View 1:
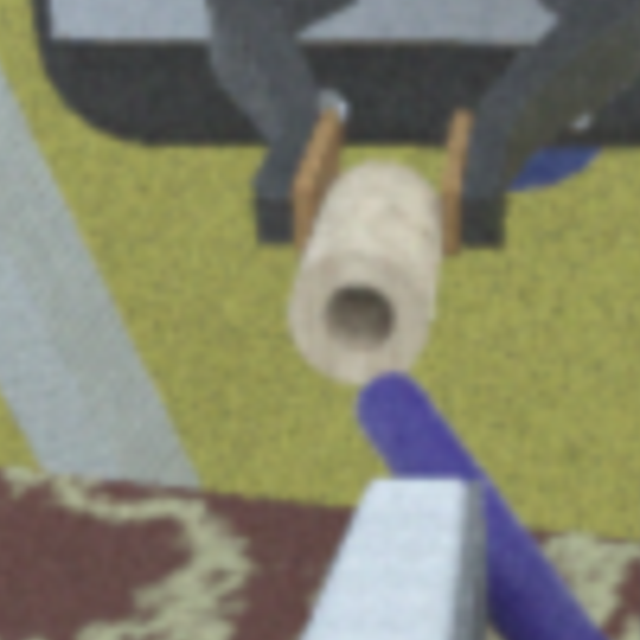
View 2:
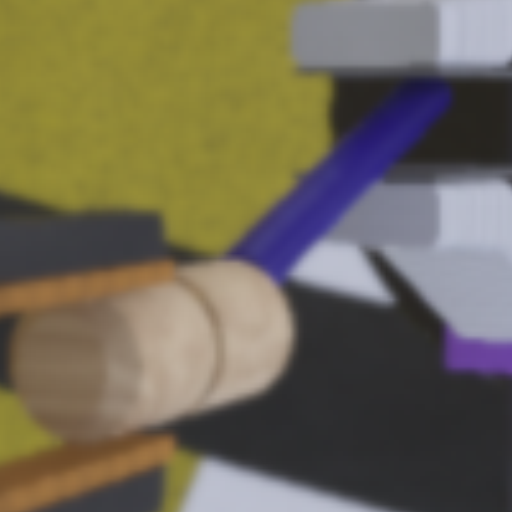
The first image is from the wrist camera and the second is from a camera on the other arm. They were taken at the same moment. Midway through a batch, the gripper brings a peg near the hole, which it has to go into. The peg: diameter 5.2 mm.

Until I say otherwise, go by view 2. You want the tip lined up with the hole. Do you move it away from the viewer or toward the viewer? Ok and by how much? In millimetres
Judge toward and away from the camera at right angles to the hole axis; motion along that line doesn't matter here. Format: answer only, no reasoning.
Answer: 3 mm toward

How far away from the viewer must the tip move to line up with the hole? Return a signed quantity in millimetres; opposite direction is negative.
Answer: -3

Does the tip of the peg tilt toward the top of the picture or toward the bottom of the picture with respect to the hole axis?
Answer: Down

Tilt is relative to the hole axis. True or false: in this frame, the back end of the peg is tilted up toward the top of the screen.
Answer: True
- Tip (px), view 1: [390, 405]
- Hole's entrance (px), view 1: [359, 318]
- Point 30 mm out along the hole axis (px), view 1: [314, 491]
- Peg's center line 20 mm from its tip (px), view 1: [474, 527]
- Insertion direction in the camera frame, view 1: [0.00, -0.51, 0.86]
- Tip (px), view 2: [240, 280]
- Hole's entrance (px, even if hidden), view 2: [230, 328]
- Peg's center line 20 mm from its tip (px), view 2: [331, 188]
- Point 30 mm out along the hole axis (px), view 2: [380, 292]
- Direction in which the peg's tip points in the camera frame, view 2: [-0.44, 0.34, -0.83]
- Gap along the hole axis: 8 mm
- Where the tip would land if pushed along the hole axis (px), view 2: [191, 289]
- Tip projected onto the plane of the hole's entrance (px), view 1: [398, 361]
